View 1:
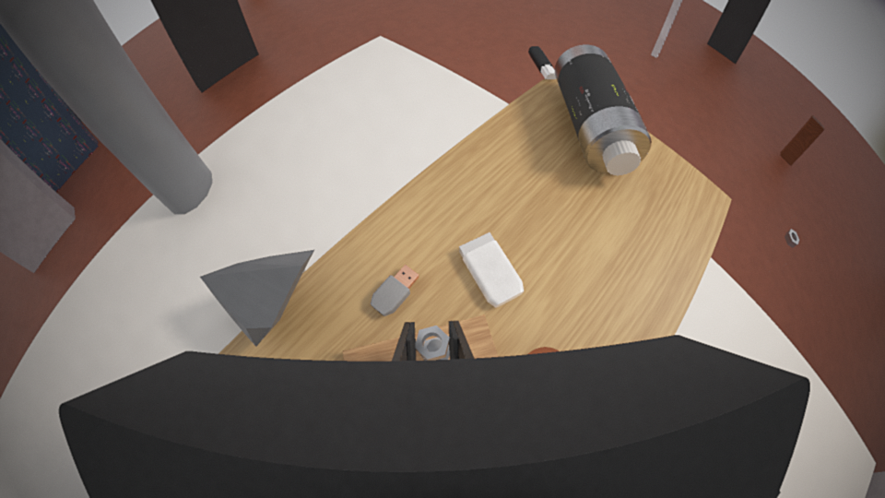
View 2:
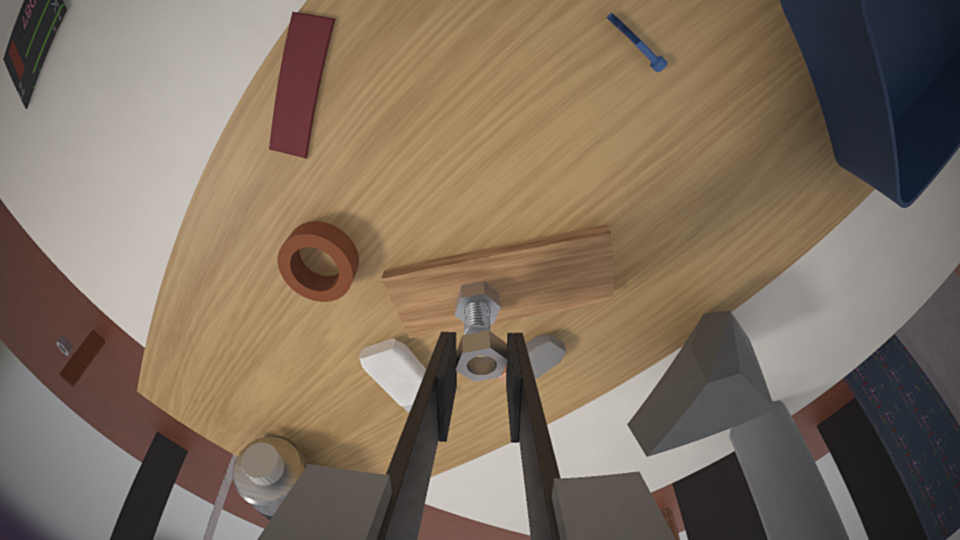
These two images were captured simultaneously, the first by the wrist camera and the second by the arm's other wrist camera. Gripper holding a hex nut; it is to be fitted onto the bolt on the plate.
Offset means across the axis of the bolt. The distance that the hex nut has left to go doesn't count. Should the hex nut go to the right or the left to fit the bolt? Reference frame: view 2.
It should go to the left.
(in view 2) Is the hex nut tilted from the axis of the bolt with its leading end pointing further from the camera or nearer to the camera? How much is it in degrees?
1 deg nearer
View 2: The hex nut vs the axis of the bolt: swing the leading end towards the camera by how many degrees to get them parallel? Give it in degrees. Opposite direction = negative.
-1
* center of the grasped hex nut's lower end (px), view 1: (433, 345)
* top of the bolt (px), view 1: (435, 347)
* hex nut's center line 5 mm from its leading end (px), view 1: (432, 343)
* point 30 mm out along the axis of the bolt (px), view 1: (434, 335)
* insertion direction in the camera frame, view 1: [0.01, 0.44, 0.90]
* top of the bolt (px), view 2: (477, 335)
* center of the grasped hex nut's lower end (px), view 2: (480, 347)
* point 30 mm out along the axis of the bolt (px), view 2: (477, 402)
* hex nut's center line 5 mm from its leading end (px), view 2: (481, 358)
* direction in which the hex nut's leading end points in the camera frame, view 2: [-0.04, -0.59, 0.81]
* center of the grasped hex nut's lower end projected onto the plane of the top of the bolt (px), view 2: (480, 335)
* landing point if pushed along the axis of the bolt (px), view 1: (433, 347)
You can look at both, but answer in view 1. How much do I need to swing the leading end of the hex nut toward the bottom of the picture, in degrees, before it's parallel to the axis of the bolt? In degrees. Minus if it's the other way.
-1
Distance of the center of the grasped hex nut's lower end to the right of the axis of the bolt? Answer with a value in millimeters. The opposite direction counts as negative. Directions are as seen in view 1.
-1.2
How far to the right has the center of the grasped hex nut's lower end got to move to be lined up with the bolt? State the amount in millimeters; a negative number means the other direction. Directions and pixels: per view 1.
1.2
